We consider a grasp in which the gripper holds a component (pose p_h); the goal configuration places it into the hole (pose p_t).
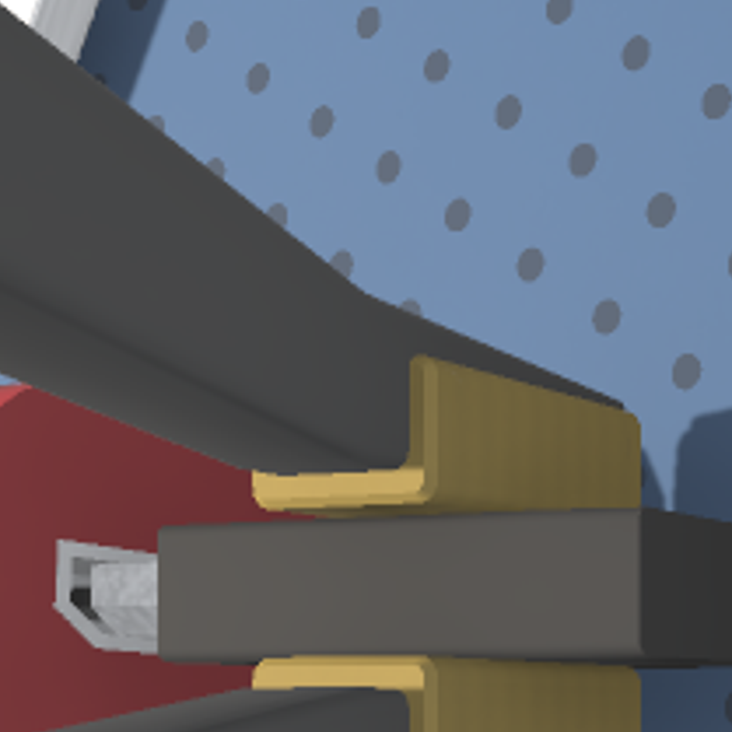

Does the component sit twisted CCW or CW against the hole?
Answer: It sits twisted 3° CCW.
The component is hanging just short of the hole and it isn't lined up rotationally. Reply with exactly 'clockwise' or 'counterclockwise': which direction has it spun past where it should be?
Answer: counterclockwise
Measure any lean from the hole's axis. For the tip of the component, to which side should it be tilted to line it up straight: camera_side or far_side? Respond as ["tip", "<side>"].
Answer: ["tip", "far_side"]
